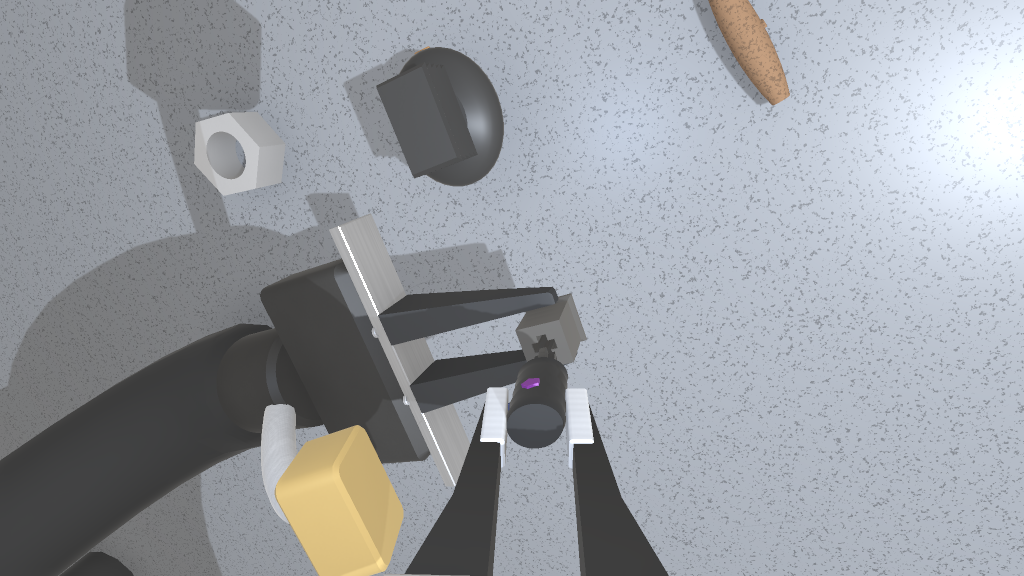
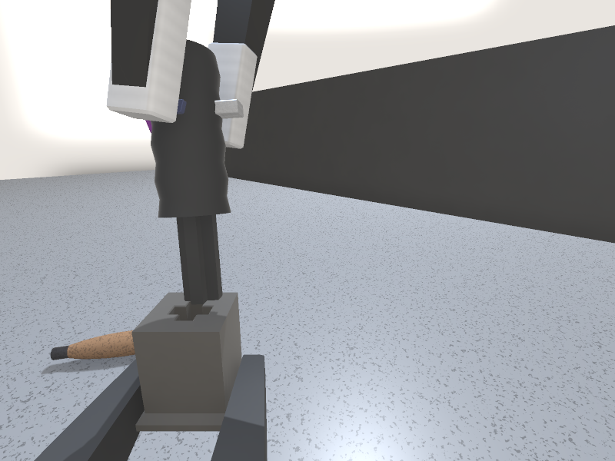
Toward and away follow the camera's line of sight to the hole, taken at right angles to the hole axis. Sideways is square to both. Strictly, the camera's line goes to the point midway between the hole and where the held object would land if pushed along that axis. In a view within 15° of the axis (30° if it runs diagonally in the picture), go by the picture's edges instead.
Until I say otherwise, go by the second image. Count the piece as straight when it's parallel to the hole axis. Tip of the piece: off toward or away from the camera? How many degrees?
Toward, 10°
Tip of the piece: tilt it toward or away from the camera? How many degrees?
Away, 10°
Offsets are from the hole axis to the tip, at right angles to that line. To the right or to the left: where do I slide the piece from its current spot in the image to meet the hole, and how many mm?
To the left, 2.9 mm
